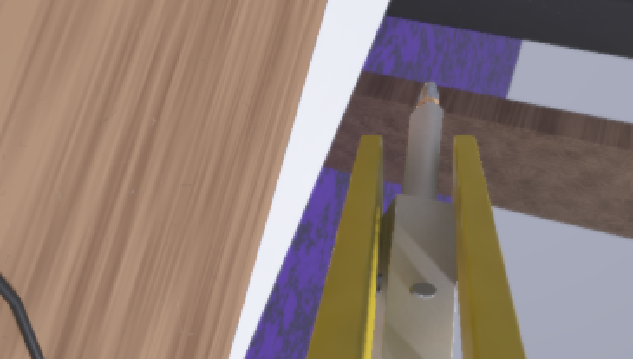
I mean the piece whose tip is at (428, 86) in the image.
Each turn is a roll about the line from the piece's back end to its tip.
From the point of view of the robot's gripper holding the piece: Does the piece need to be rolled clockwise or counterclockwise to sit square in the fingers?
counterclockwise

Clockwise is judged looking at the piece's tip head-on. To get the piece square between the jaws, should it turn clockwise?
yes

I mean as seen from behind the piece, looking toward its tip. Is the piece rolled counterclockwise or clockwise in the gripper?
clockwise

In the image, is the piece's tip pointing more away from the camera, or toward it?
away
